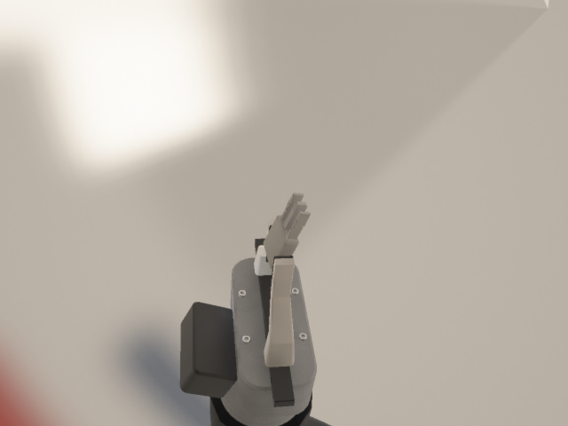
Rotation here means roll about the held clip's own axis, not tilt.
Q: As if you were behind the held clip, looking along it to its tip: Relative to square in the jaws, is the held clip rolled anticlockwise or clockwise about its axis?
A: Clockwise

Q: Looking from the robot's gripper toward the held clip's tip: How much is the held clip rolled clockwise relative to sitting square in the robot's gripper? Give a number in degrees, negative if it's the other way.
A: +8

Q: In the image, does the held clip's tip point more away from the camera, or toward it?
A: Toward

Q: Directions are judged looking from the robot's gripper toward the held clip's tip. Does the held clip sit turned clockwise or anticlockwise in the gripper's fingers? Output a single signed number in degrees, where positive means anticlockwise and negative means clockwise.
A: -8
